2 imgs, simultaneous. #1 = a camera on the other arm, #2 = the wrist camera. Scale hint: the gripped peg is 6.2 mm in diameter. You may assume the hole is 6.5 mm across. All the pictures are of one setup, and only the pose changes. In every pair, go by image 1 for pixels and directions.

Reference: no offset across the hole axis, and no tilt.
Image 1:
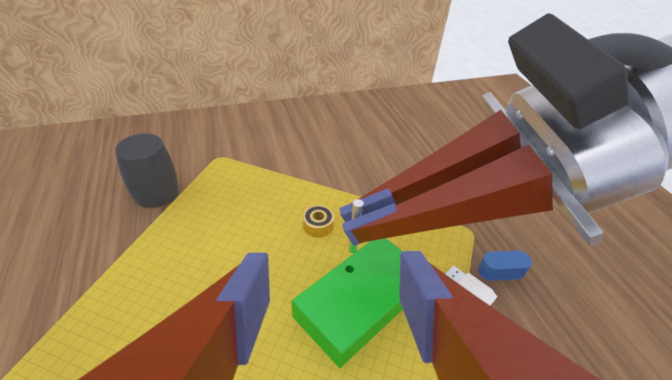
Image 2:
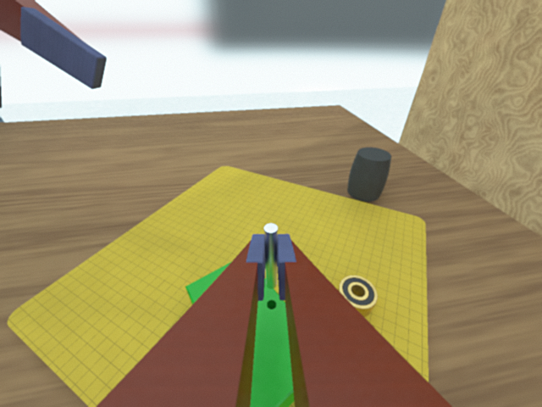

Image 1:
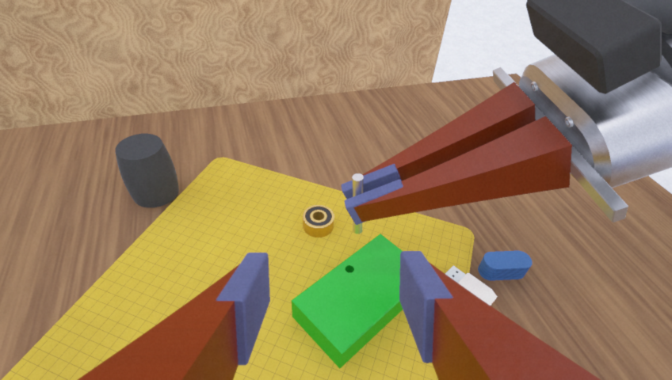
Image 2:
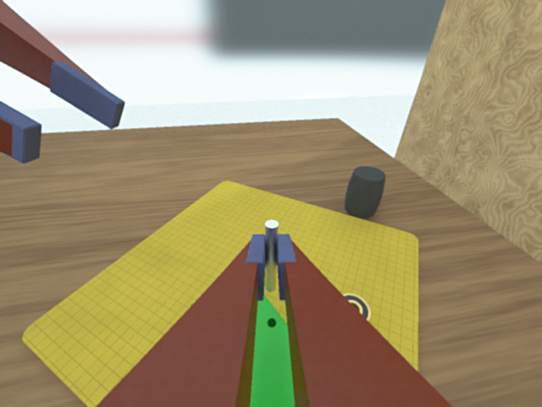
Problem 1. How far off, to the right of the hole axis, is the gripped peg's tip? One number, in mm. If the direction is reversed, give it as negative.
1.8
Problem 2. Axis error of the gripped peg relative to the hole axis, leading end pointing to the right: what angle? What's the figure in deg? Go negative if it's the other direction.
5
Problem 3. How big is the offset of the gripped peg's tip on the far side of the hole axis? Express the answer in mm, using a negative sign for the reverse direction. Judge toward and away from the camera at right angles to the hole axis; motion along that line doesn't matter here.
-0.3
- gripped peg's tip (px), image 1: (357, 230)
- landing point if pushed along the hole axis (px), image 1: (352, 269)
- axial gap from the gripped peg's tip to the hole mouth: 43.3 mm

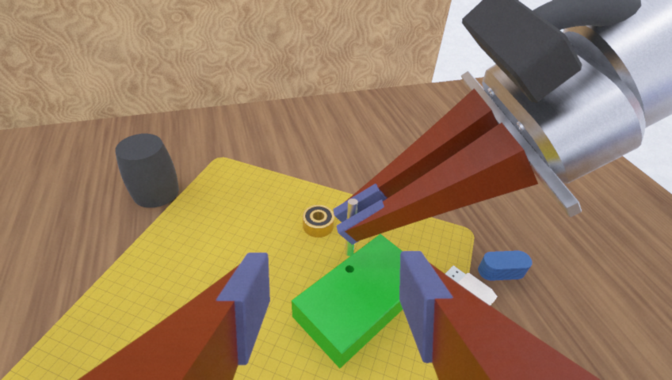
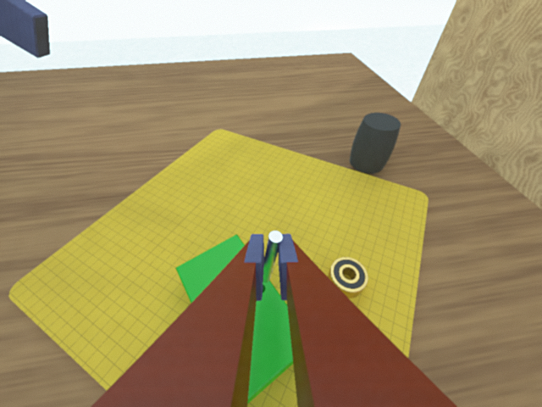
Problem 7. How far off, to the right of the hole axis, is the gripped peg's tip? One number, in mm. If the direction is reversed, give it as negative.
-1.7
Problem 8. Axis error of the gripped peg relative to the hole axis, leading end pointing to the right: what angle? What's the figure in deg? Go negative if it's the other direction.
2
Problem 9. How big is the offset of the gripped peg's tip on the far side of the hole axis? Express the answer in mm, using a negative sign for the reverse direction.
3.0
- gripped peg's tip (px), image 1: (349, 253)
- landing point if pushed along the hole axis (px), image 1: (347, 265)
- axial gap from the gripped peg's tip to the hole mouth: 14.5 mm

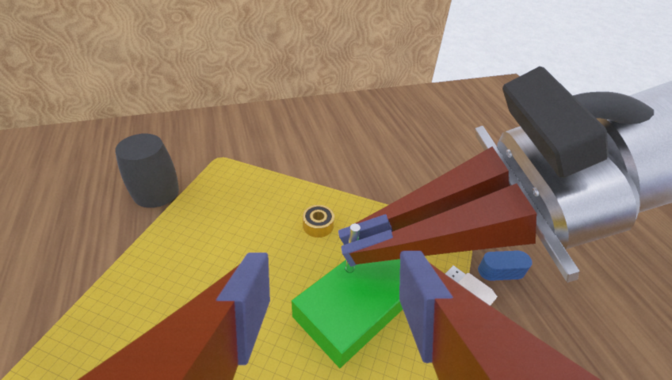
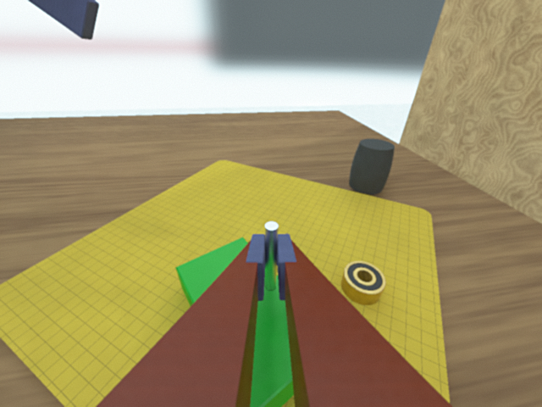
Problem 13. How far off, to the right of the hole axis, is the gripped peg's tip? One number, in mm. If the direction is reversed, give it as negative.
0.1
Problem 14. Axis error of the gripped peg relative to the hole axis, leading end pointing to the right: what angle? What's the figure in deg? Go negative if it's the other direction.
0
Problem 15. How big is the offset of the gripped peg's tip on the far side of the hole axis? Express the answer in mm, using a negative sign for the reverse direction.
0.0
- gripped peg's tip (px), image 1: (349, 268)
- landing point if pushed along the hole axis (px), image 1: (349, 269)
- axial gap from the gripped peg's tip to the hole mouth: 0.3 mm

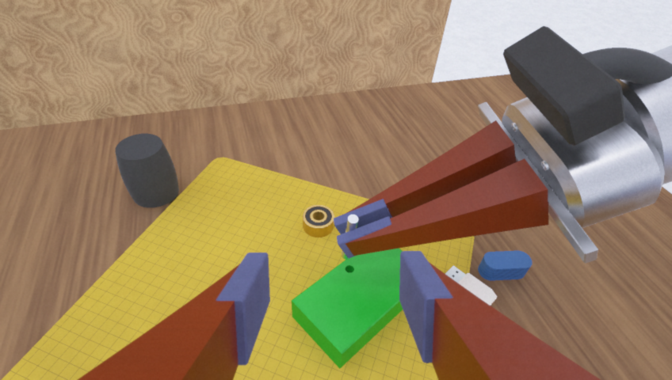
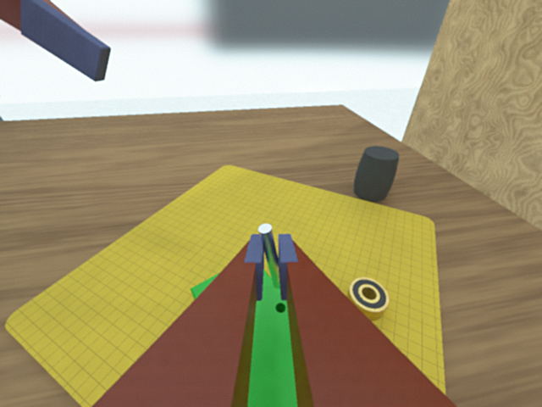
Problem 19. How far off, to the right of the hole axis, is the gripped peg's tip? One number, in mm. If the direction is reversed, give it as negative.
-3.7
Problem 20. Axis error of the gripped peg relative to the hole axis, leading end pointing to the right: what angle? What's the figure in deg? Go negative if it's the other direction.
-2
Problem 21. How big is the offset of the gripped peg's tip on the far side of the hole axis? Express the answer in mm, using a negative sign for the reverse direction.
-2.6
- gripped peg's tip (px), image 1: (346, 255)
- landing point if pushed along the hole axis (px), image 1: (344, 271)
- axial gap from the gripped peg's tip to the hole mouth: 18.7 mm
